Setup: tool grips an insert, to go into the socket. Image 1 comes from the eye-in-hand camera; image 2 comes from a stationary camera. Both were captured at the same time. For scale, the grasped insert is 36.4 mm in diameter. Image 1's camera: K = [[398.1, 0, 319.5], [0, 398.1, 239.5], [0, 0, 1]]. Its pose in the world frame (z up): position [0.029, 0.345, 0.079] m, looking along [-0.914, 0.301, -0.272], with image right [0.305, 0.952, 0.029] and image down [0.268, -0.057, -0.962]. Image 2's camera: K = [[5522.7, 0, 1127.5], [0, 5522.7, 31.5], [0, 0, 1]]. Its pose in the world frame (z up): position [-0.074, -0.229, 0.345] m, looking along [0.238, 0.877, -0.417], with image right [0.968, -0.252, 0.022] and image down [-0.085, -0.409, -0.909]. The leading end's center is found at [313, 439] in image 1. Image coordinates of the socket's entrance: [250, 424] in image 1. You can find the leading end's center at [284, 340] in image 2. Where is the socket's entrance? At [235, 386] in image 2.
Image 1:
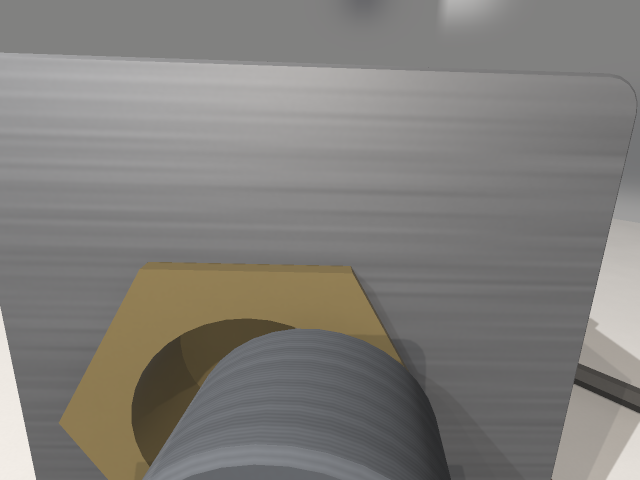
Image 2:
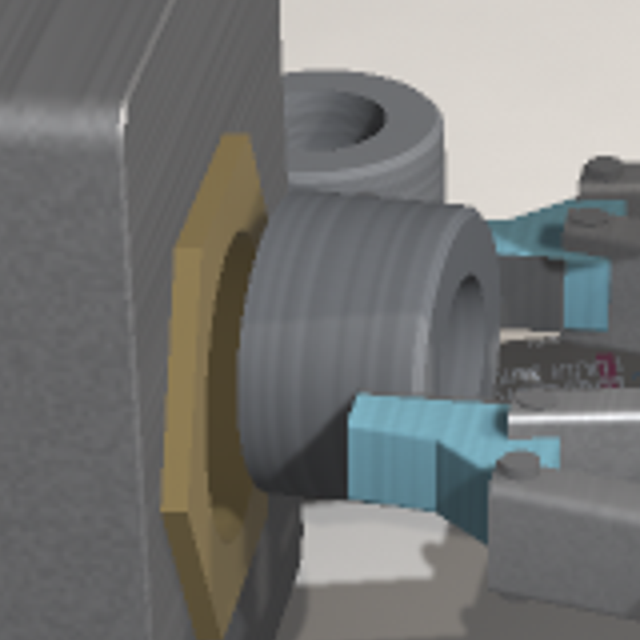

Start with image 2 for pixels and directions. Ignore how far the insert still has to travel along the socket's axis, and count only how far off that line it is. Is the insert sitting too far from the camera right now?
Yes
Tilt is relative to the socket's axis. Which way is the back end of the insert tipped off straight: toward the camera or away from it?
The back end is tipped toward the camera.
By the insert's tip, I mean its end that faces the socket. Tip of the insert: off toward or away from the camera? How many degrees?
Away, 6.5°
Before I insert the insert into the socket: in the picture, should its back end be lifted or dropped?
Lifted
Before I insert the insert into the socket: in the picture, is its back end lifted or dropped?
Dropped
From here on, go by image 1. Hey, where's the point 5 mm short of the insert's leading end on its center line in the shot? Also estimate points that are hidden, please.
[308, 466]
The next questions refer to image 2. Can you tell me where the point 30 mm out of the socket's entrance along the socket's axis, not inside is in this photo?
[489, 396]
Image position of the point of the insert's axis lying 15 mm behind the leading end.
[406, 353]
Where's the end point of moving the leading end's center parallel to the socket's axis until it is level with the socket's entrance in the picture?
[250, 339]
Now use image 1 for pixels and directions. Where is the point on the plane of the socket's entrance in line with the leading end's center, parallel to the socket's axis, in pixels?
[313, 419]
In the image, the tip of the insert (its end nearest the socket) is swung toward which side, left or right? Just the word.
right
